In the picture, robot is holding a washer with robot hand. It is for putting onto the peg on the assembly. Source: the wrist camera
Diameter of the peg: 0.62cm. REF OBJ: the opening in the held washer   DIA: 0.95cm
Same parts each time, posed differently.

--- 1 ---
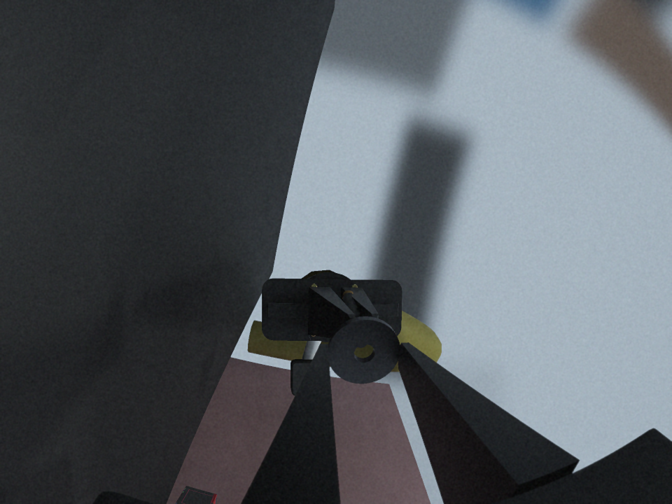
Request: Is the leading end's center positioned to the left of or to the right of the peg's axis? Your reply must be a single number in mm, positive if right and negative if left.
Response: 0.0
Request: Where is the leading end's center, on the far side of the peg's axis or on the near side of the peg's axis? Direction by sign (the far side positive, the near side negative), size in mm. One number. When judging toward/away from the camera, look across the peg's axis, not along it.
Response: 0.0
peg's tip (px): [361, 342]

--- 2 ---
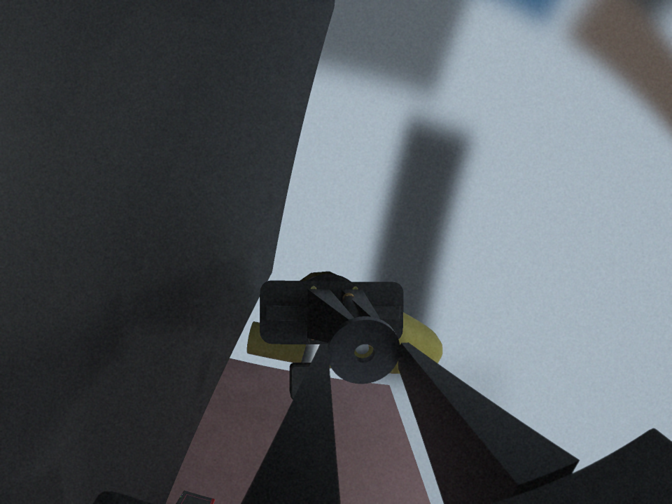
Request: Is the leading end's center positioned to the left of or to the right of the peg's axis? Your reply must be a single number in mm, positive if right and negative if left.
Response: 0.4
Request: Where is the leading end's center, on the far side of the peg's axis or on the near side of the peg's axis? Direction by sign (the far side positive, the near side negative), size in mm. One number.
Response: 0.1
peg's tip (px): [362, 348]

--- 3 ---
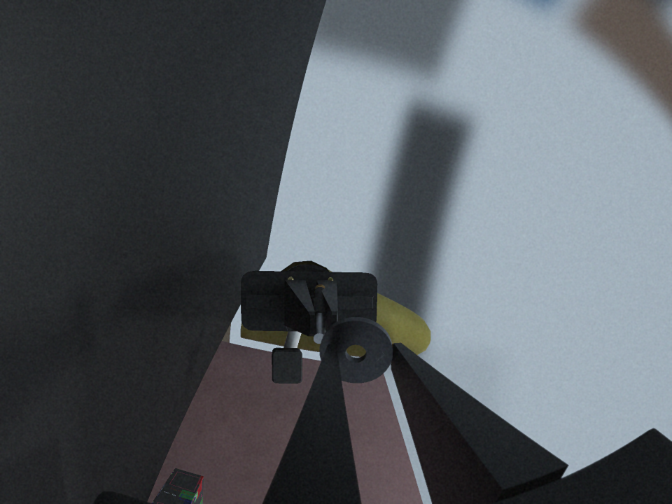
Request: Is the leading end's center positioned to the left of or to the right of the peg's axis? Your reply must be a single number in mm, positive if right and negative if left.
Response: 17.4
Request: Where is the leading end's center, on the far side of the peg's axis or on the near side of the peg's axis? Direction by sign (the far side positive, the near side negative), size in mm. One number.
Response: -1.9
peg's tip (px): [319, 338]
